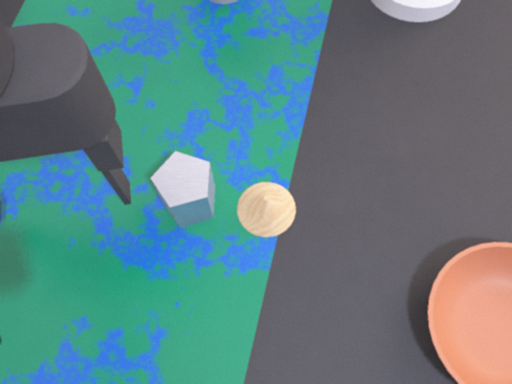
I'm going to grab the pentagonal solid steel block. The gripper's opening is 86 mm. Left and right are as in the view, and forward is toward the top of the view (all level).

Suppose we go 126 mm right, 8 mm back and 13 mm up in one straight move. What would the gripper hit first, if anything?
The pentagonal solid steel block
